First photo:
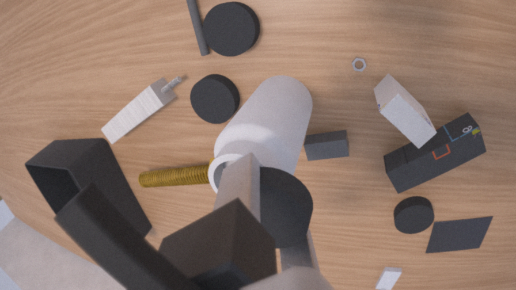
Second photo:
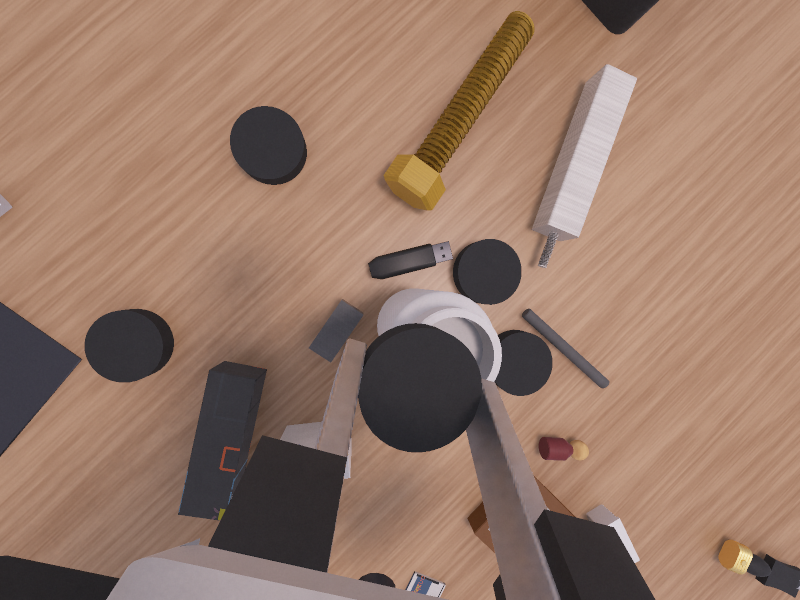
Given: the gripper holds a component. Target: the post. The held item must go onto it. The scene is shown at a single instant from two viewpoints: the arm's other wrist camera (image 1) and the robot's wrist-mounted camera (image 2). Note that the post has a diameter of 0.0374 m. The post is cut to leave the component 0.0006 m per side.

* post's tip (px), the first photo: x=240, y=184
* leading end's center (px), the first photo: x=271, y=201
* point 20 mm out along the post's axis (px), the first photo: x=226, y=212
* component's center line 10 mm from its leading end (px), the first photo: x=266, y=214
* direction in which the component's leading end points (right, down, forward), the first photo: [0.32, -0.49, 0.81]
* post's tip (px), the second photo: x=455, y=357
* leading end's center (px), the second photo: x=413, y=379
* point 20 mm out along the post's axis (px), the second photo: x=471, y=369
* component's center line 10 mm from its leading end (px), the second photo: x=419, y=387
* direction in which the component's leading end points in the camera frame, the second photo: [-0.16, -0.06, 0.98]
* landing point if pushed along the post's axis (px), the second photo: x=412, y=377
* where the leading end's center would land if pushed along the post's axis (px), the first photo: x=273, y=196
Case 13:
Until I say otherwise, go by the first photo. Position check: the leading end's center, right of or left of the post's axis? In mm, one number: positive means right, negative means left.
17.9
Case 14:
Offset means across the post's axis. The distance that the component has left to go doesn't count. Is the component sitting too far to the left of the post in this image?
No
